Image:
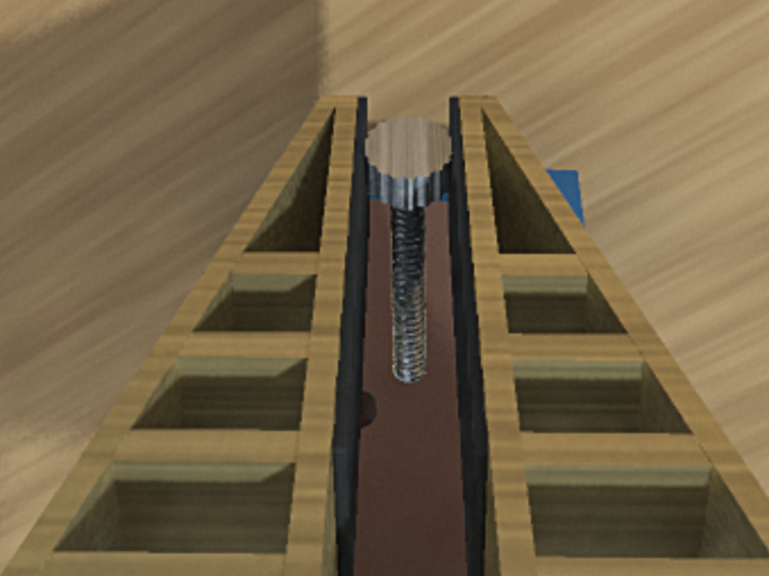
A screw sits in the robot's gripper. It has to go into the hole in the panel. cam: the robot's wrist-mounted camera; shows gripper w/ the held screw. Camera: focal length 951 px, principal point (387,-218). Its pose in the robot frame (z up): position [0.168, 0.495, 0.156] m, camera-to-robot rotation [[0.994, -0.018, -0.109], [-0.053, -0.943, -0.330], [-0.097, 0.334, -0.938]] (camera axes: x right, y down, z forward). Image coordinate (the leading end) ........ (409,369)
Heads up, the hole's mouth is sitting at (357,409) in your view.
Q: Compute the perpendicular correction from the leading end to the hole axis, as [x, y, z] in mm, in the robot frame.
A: [-7.3, 0.0, -4.0]
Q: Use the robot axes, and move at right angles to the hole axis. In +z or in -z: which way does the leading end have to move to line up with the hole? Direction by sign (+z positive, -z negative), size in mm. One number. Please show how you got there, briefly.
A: Move right ≈ -6.6 mm, along [0.99, 0.00, -0.17]
Move away from the camera ≈ 5.2 mm, along [-0.17, 0.00, -0.99]
z: -6.6 × -0.17 + 5.2 × -0.99 = -4.0 mm
So: -4.0
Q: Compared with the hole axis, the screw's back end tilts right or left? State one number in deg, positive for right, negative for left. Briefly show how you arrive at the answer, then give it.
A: Leading end at (409,369)
30 mm back along its center line: (408,159)
If it were straight, that would be at (396,159)
The difference has a component of 11.8 px right
At about 9.46 px/mm, that's 11.8 / 9.46 = 1.2 mm
Its back end leans asin(1.2 / 30) = 2° that way, so its leading end points left
So: 2
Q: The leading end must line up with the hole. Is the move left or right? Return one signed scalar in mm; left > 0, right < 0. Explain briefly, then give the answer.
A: Leading end at (409,369), hole at (357,409)
Gap along the axis ≈ 12.2 mm
Pushed straight in, it lands at (414,444)
Its miss has a component of 53.5 px right
Scale that way ≈ 8.17 px/mm
Offset = 53.5 / 8.17 = 6.5 mm
So: 6.5
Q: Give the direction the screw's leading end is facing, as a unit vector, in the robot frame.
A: [-0.04, -1.00, 0.00]
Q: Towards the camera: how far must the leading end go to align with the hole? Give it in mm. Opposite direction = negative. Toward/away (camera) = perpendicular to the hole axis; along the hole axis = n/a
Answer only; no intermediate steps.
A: -5.2
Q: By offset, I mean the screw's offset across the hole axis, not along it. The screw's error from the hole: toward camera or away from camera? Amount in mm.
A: Toward camera, 5.2 mm.
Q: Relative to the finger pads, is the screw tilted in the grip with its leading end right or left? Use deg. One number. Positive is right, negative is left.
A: 0
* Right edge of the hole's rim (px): (378,407)
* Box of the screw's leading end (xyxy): [392, 354, 426, 384]
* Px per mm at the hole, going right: 8.0
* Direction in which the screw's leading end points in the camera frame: [0.01, 0.94, 0.33]
